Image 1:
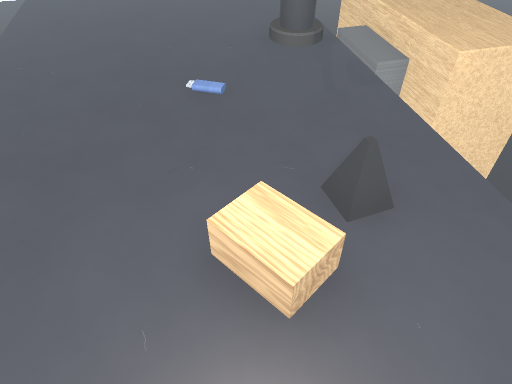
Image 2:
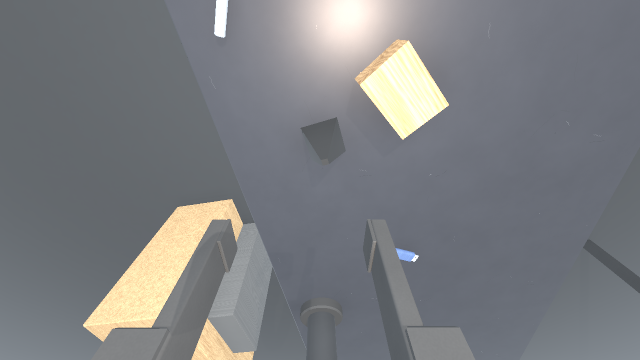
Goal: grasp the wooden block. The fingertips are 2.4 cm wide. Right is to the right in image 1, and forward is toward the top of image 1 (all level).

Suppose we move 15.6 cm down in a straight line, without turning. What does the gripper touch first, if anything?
Nothing
